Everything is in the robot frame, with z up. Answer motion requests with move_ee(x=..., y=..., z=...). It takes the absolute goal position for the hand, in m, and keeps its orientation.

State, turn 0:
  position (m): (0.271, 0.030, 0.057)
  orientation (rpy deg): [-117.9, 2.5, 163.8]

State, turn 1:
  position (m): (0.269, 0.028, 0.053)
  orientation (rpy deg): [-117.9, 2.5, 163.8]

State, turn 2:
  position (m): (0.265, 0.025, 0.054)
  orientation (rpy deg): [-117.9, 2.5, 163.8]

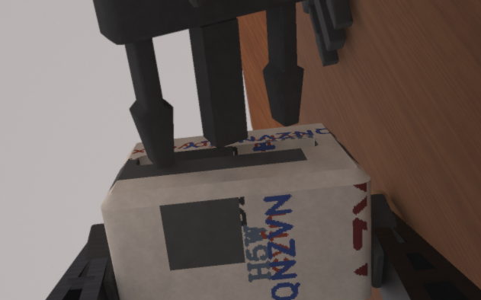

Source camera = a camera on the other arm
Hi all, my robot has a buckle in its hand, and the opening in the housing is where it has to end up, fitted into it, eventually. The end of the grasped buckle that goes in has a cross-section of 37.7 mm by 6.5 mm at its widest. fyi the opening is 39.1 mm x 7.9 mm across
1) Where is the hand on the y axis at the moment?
0.025
